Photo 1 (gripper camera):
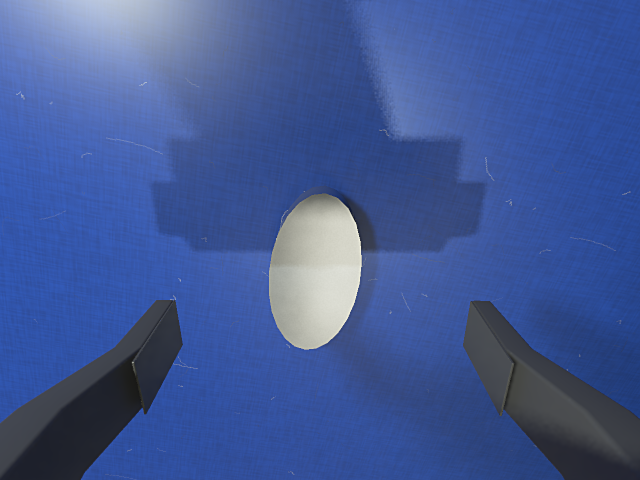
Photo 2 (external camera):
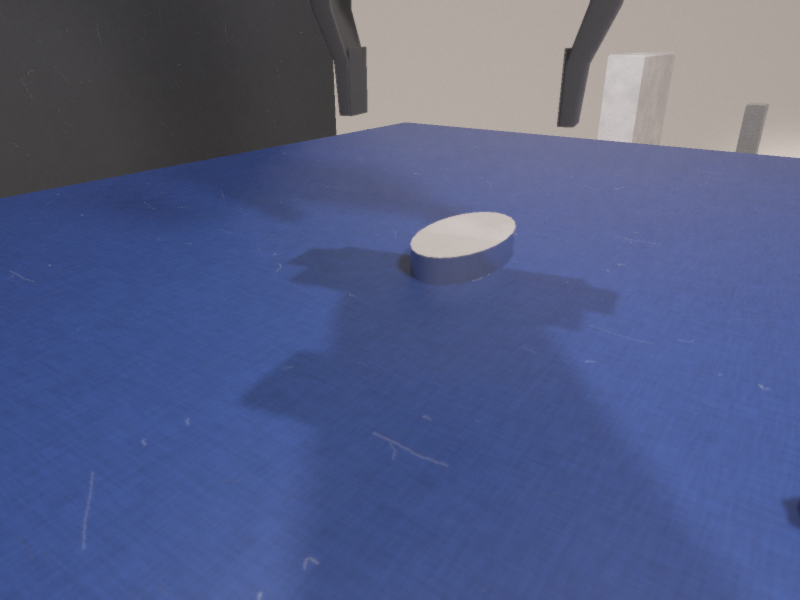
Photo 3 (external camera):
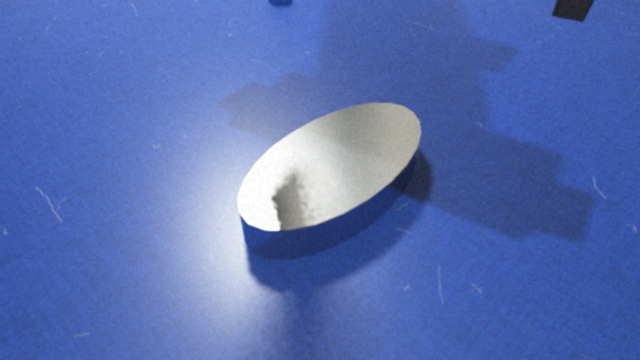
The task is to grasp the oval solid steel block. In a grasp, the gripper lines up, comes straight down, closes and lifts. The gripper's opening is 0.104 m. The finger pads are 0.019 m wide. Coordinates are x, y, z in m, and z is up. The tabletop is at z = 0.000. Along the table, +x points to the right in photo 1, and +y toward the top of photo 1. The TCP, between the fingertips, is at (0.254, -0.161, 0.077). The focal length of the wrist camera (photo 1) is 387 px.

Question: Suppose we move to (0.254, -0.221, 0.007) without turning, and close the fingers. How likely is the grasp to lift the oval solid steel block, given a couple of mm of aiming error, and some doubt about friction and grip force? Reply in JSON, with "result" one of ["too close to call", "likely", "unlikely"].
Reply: {"result": "unlikely"}

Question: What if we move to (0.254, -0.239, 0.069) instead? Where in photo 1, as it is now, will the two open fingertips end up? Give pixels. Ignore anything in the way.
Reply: (209, 455) and (435, 456)
